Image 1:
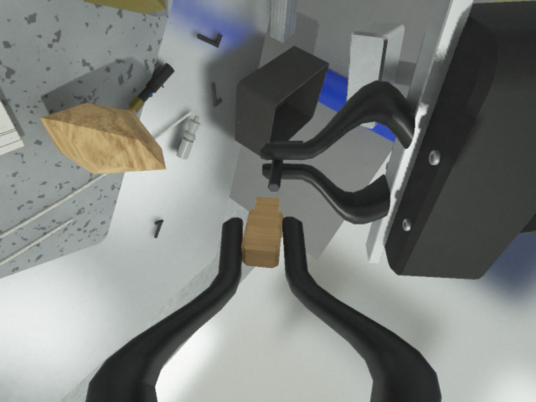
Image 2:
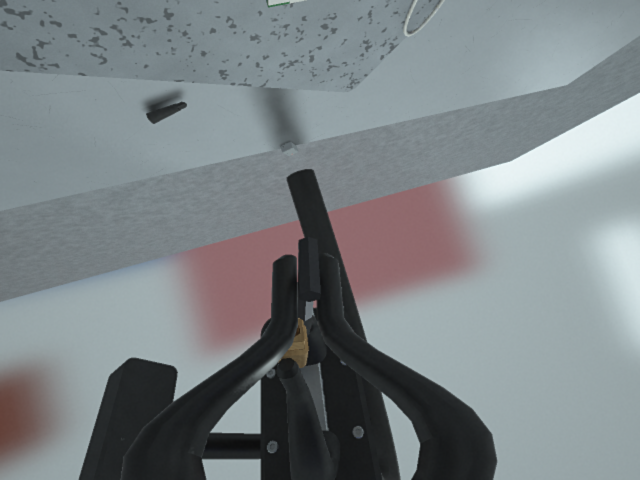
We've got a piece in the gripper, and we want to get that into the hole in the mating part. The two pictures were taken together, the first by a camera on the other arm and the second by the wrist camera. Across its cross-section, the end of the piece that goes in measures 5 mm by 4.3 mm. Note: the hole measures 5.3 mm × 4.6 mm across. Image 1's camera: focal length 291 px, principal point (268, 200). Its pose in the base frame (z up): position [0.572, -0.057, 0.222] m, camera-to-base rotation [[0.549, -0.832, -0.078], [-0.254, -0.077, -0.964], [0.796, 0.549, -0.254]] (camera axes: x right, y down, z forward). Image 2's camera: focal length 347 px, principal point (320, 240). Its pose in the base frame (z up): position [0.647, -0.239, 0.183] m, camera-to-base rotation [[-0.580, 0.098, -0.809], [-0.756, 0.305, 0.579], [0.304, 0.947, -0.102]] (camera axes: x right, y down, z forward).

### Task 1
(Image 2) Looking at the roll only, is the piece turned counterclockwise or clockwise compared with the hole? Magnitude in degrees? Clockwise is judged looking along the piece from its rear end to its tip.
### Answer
Clockwise, 5 degrees
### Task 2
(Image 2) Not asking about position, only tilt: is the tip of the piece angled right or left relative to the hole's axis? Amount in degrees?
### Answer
Right, 1 degree
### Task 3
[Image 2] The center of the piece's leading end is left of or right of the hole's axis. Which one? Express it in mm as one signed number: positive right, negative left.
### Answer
3.2
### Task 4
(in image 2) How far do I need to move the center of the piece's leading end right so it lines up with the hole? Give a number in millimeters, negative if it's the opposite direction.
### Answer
-3.2
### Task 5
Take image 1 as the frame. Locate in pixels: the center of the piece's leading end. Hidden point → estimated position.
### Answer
(273, 188)
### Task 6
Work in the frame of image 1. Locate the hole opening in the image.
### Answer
(268, 204)
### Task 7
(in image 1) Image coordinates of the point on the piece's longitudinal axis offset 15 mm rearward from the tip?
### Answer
(276, 166)
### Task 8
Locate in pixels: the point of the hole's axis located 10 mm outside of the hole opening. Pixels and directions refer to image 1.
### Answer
(270, 187)
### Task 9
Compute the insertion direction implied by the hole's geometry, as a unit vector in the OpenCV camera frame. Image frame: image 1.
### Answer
[-0.10, 0.65, -0.76]
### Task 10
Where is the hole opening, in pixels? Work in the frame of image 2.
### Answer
(292, 330)
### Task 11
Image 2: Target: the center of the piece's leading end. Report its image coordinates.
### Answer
(304, 313)
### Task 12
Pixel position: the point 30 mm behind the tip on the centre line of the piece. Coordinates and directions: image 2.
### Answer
(307, 257)
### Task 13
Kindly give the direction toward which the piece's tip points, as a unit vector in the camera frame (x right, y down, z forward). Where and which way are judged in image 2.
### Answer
[-0.06, 0.60, 0.80]
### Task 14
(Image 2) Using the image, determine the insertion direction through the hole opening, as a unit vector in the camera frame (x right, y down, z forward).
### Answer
[-0.08, 0.61, 0.79]
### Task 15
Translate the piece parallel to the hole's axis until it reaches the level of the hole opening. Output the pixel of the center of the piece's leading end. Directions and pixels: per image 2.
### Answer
(302, 332)
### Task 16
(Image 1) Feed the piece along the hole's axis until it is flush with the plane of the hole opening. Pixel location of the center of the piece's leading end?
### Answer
(270, 211)
